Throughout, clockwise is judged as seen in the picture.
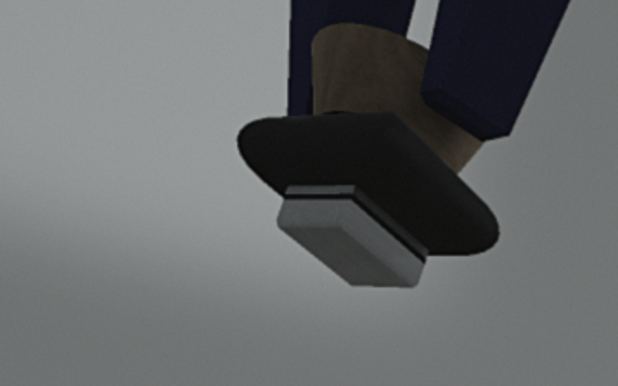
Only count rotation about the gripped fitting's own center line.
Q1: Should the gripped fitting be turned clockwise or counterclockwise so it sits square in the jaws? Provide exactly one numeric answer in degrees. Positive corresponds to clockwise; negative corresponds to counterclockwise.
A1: -10
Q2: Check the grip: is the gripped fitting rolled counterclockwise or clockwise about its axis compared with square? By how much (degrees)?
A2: Clockwise, 10°
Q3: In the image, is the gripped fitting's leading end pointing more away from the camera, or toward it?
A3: Toward
